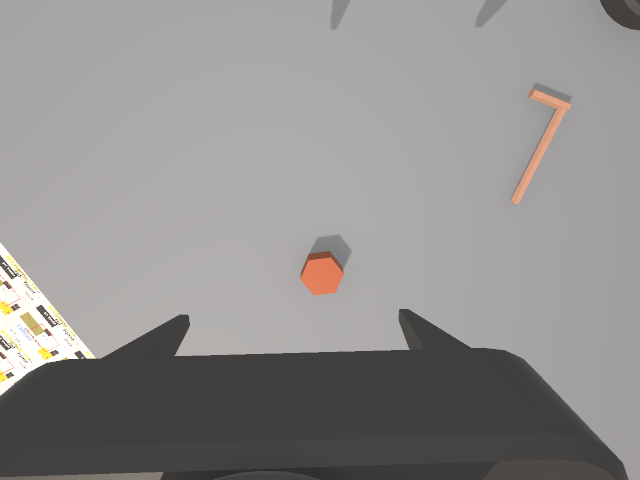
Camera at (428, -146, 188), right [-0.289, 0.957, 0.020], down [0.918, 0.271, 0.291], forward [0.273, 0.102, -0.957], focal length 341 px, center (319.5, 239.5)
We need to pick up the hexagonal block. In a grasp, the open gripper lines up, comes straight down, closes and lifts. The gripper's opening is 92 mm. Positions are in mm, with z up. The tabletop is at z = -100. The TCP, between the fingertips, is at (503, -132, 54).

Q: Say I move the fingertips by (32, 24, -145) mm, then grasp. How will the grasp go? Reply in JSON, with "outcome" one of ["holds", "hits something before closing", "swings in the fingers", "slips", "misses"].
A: {"outcome": "holds"}

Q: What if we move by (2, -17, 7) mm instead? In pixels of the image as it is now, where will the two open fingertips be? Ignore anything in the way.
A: (140, 322) and (361, 316)

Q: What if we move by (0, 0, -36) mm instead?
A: (212, 285) and (382, 281)
